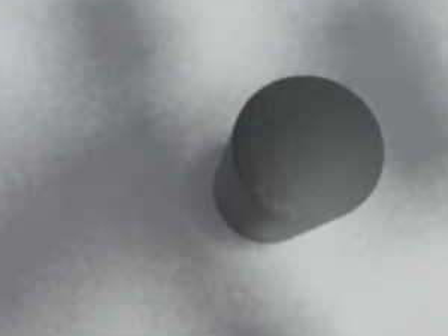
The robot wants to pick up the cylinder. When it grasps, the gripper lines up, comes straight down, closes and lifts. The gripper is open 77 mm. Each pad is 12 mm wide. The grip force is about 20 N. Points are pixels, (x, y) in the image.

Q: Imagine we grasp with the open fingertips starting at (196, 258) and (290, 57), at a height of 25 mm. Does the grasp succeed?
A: Yes
